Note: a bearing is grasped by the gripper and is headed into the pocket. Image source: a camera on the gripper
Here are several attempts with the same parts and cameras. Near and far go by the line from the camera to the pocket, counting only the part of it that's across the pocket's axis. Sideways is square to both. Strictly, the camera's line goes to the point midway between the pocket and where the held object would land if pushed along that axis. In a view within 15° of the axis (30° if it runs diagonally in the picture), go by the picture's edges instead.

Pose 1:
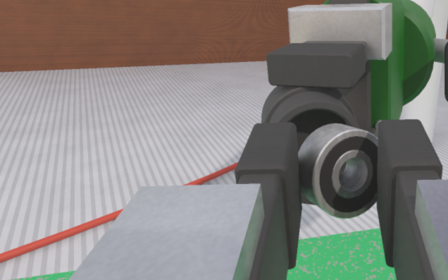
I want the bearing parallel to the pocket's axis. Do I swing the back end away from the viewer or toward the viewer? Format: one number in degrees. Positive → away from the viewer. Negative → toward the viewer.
3.5

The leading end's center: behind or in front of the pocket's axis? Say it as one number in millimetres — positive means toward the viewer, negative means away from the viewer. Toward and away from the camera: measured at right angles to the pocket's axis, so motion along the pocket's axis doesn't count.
-2.2

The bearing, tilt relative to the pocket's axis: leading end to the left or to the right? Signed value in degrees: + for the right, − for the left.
-20.7

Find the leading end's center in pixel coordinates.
(332, 164)

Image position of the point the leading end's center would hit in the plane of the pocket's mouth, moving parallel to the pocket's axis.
(327, 151)

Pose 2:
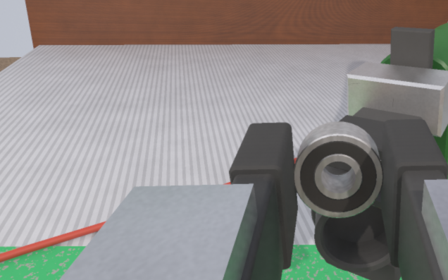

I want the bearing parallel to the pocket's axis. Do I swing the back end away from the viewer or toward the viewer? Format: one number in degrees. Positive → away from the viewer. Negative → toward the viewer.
7.5

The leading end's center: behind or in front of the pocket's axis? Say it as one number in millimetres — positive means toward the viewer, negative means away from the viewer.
24.9

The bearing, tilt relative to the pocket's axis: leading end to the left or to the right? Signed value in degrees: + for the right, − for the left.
0.2

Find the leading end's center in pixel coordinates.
(338, 160)

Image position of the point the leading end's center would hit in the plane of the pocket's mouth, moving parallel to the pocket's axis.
(338, 157)

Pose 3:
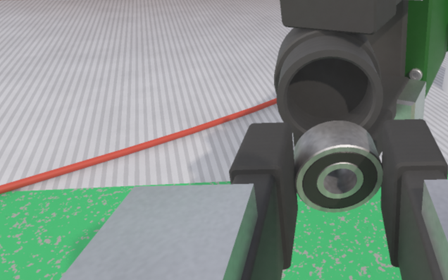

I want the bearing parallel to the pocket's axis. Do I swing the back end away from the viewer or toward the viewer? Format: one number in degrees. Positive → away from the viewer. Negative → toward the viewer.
-5.0

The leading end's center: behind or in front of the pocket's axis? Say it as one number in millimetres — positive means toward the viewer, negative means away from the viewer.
-14.2

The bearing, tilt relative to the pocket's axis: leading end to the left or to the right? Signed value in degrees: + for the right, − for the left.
-4.2

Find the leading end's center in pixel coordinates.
(334, 154)

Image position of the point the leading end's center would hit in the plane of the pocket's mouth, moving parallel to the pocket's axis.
(333, 150)

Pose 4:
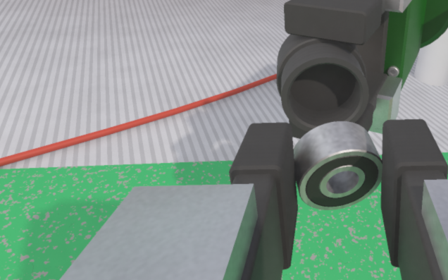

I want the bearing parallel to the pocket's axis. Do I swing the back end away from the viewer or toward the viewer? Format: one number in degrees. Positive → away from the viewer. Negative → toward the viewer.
-9.9

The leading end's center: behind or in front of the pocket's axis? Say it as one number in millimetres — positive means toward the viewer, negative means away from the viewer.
-4.7

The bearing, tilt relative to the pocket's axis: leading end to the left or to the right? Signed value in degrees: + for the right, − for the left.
-7.1

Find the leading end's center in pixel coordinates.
(332, 152)

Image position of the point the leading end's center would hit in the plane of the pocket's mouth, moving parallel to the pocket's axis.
(324, 112)

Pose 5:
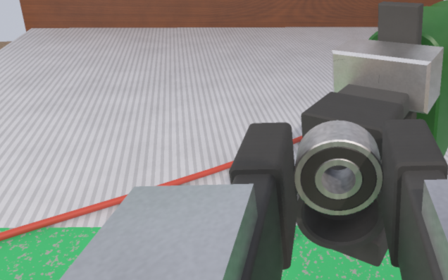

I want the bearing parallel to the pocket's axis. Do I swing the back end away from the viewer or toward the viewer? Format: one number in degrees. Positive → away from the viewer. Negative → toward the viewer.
0.0

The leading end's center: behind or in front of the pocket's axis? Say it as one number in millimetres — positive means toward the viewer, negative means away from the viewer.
18.4

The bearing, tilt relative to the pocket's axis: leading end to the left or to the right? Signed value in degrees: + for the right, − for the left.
0.0

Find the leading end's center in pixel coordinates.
(337, 157)

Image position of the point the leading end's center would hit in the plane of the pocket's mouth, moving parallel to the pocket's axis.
(337, 155)

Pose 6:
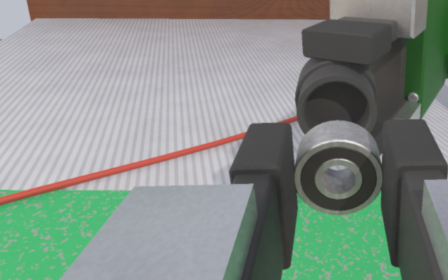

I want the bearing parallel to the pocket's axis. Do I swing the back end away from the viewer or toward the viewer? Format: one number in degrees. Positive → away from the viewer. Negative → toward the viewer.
0.0

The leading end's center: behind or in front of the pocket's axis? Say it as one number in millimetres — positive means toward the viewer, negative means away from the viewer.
0.0

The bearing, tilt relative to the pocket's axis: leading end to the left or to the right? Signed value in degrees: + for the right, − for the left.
0.0

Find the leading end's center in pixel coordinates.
(337, 157)

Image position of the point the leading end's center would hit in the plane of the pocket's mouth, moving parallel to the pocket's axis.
(336, 113)
